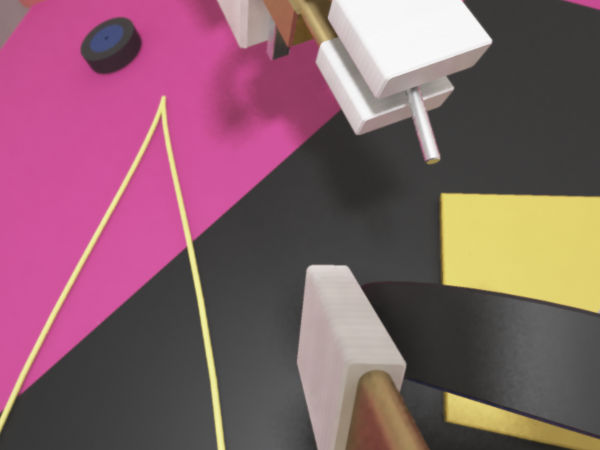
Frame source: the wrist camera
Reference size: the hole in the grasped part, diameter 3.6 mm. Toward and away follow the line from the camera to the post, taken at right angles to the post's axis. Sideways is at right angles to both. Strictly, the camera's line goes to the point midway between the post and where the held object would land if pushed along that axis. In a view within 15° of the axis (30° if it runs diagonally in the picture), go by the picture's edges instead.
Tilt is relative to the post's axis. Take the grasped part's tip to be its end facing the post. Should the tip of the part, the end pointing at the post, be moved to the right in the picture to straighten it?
No
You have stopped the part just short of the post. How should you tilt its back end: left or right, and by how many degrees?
Right, 20°
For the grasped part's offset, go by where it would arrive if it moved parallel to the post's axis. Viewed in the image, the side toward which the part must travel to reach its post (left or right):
Left
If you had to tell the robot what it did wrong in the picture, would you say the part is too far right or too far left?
I'd say it's too far right.
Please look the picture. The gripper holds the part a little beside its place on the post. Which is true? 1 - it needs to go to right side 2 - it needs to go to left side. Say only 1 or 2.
2
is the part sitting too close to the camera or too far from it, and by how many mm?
too close to the camera, 2.4 mm
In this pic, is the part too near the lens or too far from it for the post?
Too near
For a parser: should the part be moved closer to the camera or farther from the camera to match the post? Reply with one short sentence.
It should be moved farther from the camera.
